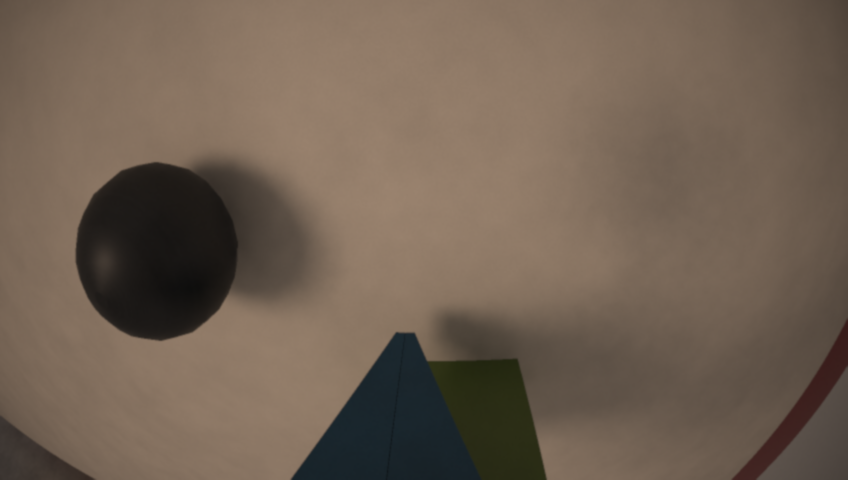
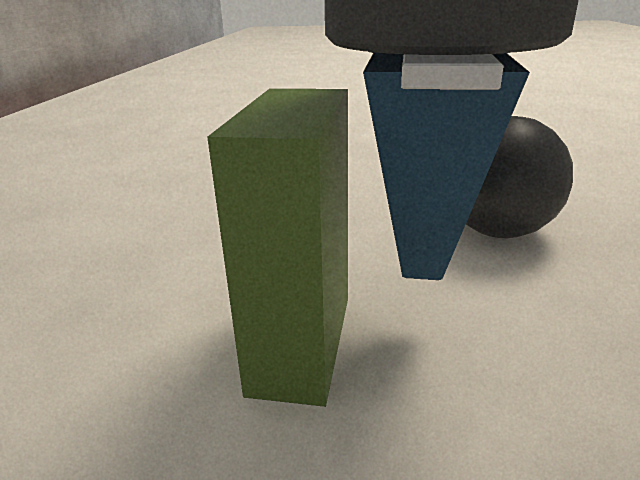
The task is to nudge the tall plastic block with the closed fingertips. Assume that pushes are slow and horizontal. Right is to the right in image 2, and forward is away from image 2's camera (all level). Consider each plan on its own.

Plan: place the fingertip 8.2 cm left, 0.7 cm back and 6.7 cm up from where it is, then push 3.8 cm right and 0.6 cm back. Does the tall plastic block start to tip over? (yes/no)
yes

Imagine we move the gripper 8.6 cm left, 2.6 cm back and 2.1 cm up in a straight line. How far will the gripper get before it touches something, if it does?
About 1.3 cm

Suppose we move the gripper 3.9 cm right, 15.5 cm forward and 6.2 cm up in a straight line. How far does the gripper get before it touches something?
All the way

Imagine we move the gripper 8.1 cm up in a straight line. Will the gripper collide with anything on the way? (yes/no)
no
